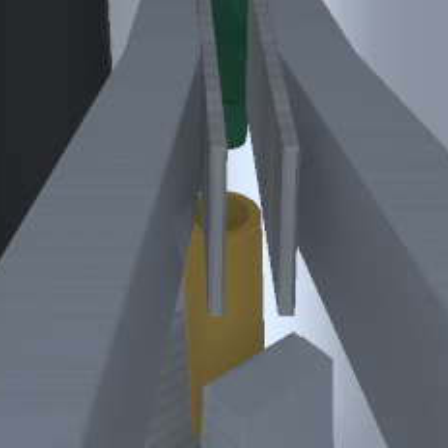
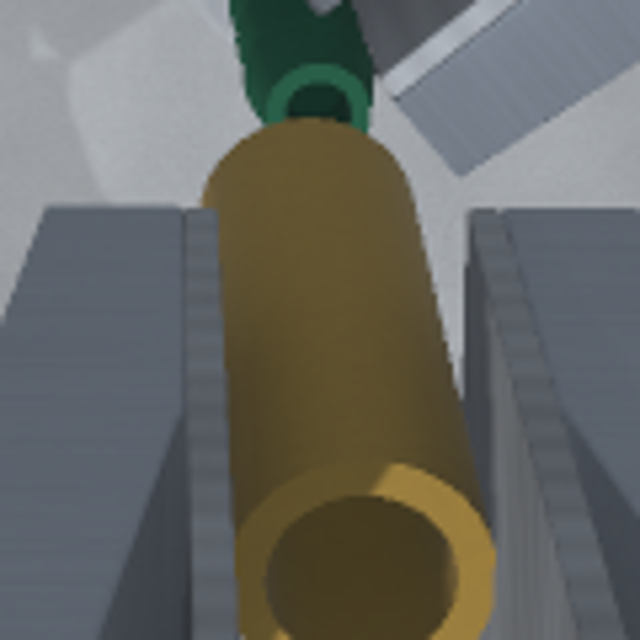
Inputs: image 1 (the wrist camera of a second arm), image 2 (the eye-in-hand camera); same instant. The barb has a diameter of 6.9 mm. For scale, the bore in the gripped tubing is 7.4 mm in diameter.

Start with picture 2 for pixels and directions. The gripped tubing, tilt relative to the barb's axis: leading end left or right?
Right
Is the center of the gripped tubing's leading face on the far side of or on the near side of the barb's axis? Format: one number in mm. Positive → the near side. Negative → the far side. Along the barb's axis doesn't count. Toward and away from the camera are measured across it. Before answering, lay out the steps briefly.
Picture 2: leading end at (306, 215), barb at (318, 114)
Picture 1: leading end at (220, 213), barb at (223, 138)
Let g be the gap along the axis, d the offset away from picture 2's camera, and s the offset to the right in picture 2
s ≈ -1.7 mm
In picture 2 it looks 4.5 mm out along the axis: 0.33 g + 0.94 d + 0.02 s = 4.5
In picture 1 it looks 9.2 mm out along the axis: 0.88 g - 0.24 d + 0.42 s = 9.2
Solving: g = 11.5 mm, d = 0.8 mm
So: -0.8
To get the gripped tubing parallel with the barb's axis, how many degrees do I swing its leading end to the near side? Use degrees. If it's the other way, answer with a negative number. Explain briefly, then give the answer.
Leading end at (306, 215)
30 mm back along its center line: (356, 545)
If it were straight, that would be at (369, 490)
The difference has a component of 51.6 px to the far side
At about 23.79 px/mm, that's 51.6 / 23.79 = 2.2 mm
Its back end leans asin(2.2 / 30) = 4° that way, so its leading end points to the near side
So: -4
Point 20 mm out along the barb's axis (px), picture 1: (221, 281)
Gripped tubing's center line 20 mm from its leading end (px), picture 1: (225, 342)
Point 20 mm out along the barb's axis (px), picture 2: (355, 257)
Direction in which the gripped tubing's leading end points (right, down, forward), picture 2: [-0.01, -0.31, 0.95]
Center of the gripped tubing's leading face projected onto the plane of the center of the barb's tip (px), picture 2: (288, 136)
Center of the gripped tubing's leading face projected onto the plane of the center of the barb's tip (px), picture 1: (222, 131)
